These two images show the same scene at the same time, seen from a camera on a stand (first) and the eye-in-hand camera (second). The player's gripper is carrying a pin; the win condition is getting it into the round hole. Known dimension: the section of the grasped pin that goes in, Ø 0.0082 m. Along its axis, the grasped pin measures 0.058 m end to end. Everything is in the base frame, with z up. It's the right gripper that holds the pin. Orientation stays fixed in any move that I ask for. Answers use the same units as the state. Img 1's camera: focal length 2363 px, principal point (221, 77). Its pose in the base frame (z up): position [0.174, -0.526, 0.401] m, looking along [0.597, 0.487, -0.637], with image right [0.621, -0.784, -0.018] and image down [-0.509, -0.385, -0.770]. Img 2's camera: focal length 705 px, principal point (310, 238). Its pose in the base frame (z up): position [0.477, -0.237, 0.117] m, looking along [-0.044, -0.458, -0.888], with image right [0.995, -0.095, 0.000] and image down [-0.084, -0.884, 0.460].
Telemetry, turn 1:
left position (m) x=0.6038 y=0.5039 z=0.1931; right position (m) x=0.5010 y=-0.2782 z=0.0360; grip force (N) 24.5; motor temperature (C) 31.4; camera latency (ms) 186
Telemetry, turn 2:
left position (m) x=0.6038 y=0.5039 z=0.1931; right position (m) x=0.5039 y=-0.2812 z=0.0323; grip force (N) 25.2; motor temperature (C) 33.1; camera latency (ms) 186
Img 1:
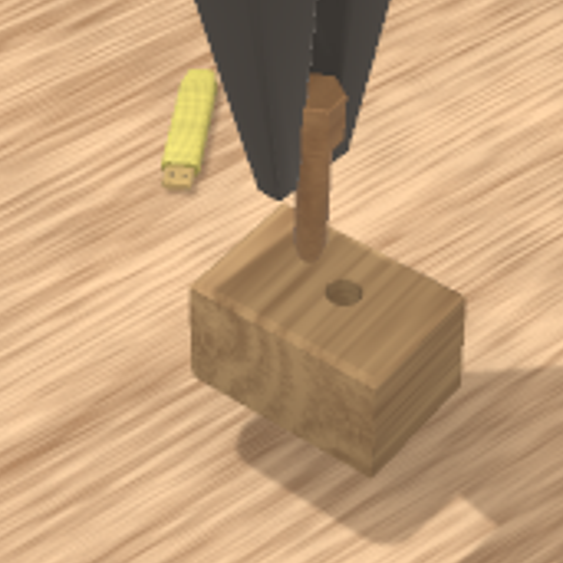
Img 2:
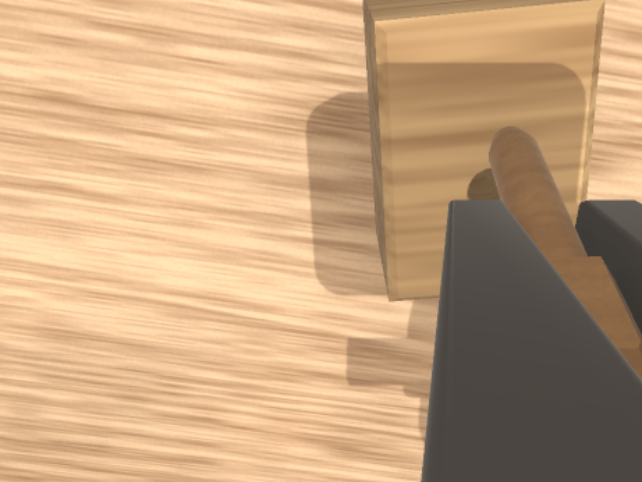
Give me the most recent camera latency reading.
186 ms

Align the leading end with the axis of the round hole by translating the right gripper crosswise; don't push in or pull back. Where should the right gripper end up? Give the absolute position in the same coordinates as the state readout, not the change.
x=0.5026 y=-0.2926 z=0.0323

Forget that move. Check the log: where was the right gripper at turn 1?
x=0.5010 y=-0.2782 z=0.0360
